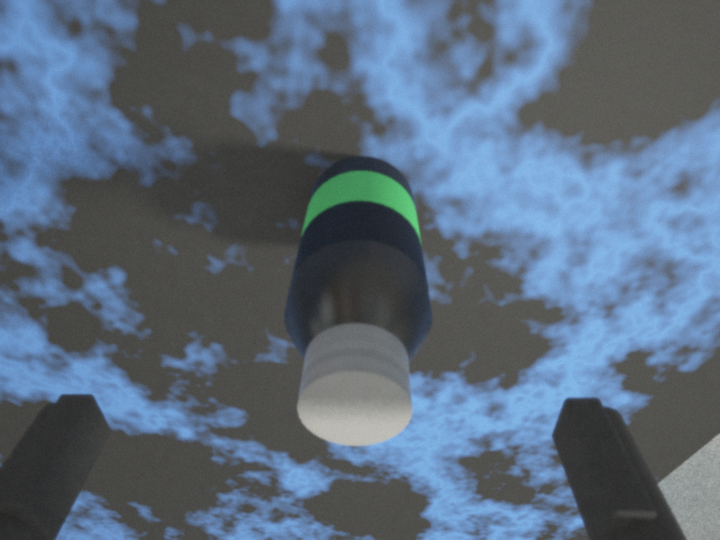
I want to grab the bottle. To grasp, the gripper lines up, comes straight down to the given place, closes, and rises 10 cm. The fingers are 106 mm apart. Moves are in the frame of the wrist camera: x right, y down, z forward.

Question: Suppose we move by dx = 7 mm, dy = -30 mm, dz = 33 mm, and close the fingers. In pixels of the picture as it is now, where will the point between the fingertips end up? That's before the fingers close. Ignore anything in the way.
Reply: (356, 281)

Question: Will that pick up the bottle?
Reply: Yes
